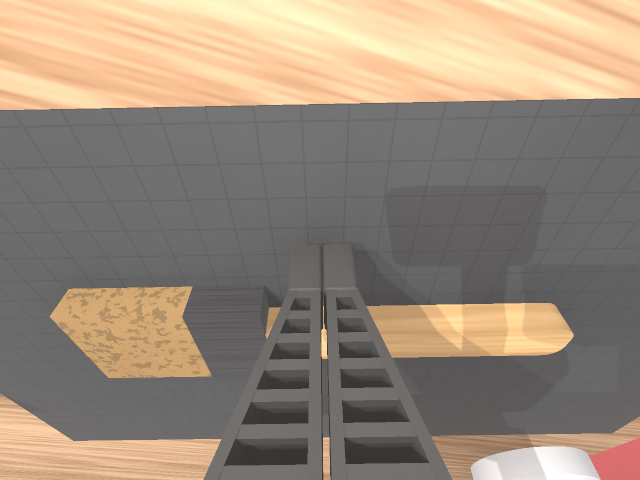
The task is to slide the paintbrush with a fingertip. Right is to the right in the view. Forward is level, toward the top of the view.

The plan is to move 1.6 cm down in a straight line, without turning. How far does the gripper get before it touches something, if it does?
About 0.9 cm
